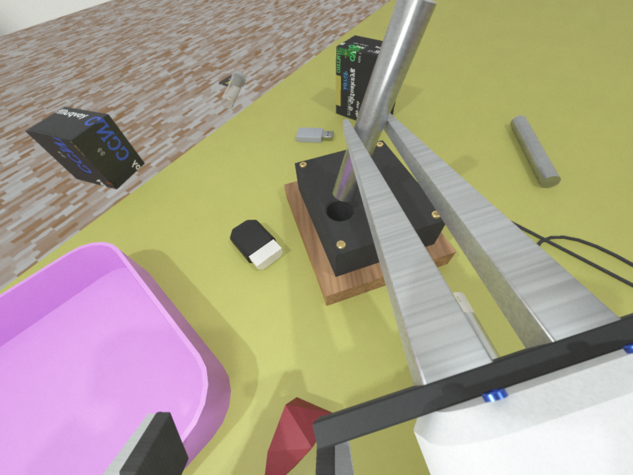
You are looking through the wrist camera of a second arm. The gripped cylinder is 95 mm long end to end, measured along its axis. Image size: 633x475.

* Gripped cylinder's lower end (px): [343, 194]
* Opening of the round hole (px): [339, 209]
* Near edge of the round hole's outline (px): [339, 220]
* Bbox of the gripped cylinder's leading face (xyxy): [332, 186, 353, 201]
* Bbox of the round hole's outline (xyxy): [326, 199, 353, 220]
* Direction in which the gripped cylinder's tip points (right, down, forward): [-0.21, 0.63, 0.75]
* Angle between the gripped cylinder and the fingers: 93.7°
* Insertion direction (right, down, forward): [0.06, 0.57, 0.82]
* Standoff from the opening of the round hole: 11.6 mm
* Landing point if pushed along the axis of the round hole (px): [342, 206]
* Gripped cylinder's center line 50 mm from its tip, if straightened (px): [346, 120]
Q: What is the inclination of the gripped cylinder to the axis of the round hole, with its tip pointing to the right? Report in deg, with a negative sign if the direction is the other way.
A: -14.9
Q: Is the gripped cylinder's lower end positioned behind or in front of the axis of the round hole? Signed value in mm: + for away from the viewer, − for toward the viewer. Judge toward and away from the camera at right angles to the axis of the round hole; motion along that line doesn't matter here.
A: 2.9
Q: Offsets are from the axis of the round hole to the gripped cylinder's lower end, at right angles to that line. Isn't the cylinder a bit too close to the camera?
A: No
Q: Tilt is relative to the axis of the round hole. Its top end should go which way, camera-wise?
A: Toward the camera.
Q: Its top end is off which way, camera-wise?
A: Away from the camera.
